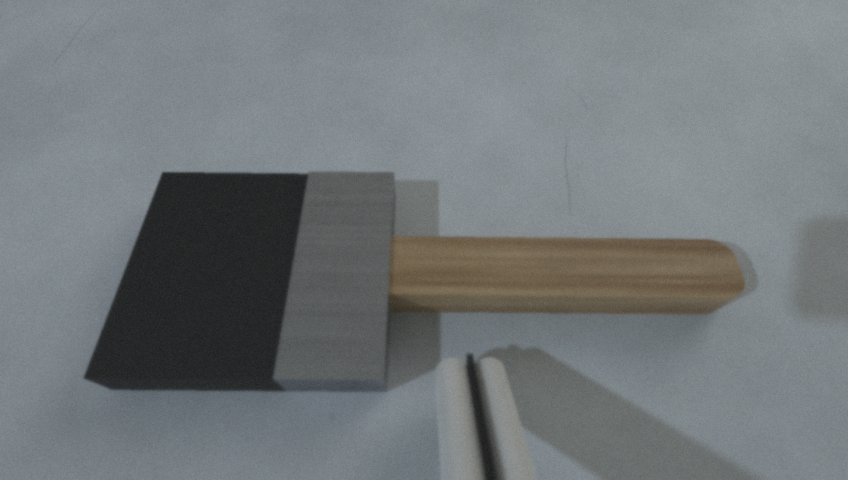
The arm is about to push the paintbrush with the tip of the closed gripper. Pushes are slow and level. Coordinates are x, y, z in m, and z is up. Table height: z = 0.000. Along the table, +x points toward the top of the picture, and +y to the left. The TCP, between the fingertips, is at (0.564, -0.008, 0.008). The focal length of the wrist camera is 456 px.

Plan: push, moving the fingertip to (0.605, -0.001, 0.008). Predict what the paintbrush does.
It slides, and turns counterclockwise by about 20° (seen from above).

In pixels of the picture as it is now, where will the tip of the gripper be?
(436, 231)

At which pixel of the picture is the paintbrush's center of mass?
(363, 273)

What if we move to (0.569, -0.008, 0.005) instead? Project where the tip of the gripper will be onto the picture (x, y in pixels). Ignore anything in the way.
(466, 352)

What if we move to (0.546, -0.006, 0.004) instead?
(462, 448)

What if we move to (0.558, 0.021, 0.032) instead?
(335, 364)
